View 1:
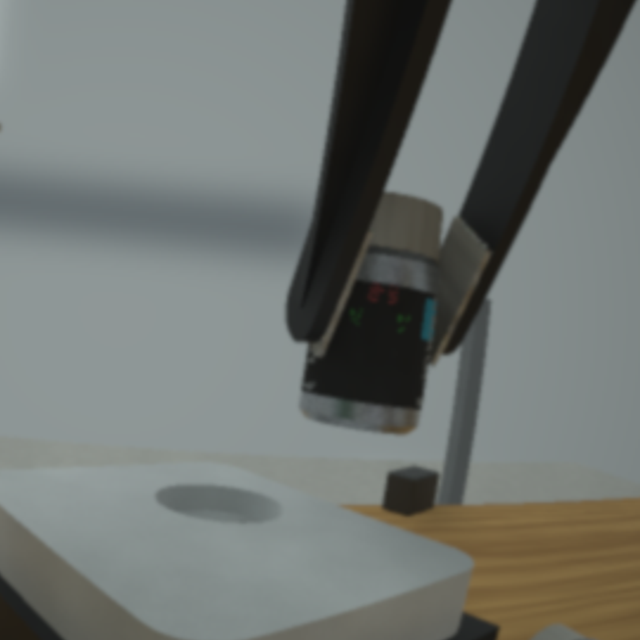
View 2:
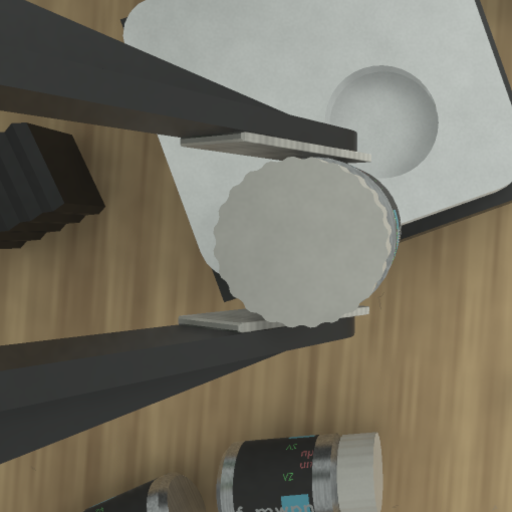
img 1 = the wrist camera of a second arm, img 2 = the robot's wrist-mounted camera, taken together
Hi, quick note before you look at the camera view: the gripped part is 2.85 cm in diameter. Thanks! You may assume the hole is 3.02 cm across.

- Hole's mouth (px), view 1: [219, 502]
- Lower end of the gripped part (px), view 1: [356, 425]
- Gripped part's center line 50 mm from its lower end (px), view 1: [386, 210]
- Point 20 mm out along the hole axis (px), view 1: [230, 417]
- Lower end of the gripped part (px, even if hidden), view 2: [340, 227]
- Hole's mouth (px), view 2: [381, 121]
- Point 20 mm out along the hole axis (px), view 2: [373, 107]
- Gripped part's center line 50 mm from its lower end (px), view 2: [303, 242]
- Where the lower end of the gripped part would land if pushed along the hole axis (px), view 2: [353, 228]
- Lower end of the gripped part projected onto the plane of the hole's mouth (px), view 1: [343, 512]

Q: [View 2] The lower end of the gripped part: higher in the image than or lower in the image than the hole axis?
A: Lower

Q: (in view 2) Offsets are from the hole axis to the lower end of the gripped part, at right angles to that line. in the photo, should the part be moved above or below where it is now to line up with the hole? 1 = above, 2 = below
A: 1

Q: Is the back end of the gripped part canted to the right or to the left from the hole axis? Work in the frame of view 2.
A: Right

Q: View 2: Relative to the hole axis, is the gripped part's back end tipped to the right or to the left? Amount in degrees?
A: Right, 3°

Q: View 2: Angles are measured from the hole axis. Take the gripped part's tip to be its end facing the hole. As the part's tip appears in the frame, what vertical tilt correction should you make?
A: Tip tilted down

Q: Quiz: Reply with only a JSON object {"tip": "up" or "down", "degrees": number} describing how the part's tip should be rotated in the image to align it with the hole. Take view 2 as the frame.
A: {"tip": "down", "degrees": 4}
